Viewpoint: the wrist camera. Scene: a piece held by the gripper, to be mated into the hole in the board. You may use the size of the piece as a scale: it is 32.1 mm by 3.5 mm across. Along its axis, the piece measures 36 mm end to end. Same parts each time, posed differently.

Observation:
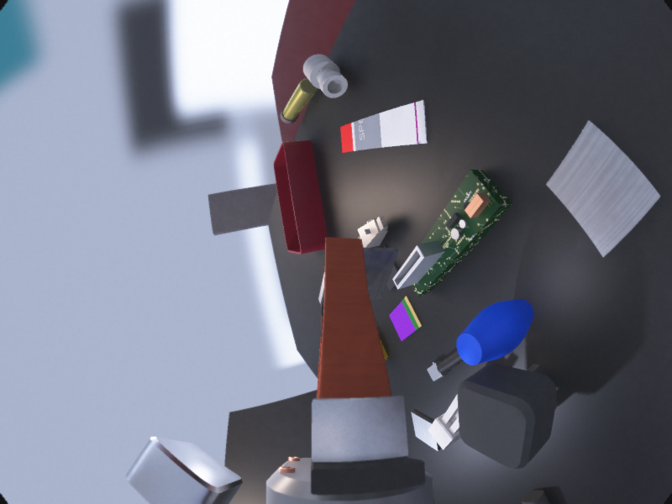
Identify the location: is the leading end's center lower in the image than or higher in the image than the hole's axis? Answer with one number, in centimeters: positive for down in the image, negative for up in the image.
0.02

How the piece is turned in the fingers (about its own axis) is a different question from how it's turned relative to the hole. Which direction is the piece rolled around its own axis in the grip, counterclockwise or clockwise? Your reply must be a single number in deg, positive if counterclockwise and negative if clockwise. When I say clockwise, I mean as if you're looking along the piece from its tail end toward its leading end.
17
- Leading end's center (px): (388, 274)
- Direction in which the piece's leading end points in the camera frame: [0.93, 0.00, 0.37]

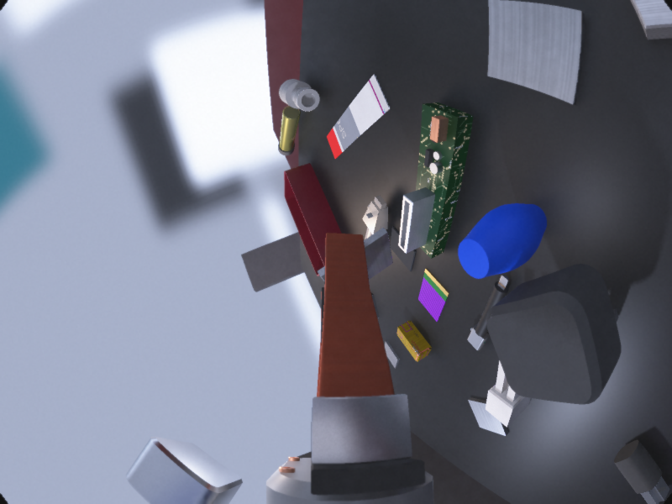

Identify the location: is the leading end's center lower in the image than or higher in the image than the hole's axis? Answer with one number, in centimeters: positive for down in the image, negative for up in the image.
0.67

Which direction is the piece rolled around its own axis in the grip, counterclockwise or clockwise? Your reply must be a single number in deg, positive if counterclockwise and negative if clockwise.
1
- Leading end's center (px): (388, 246)
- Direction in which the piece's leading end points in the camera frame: [0.83, -0.55, 0.05]

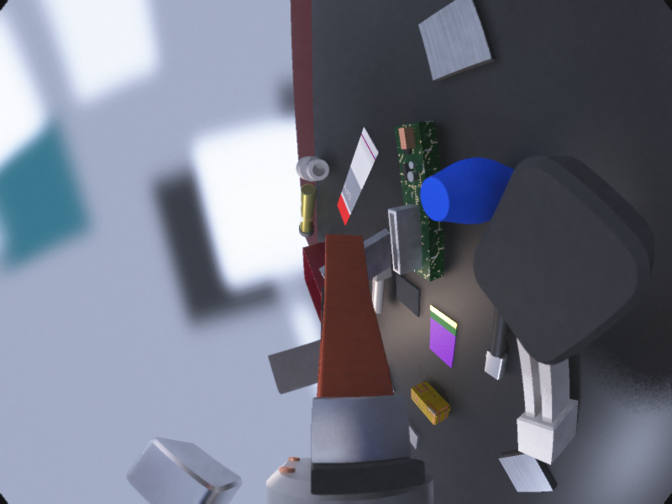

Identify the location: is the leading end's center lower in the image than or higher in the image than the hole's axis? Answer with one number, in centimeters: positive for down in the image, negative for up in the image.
0.21

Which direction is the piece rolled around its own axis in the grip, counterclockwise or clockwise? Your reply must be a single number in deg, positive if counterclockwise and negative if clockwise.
1
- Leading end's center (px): (389, 248)
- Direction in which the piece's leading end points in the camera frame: [0.85, -0.51, 0.11]
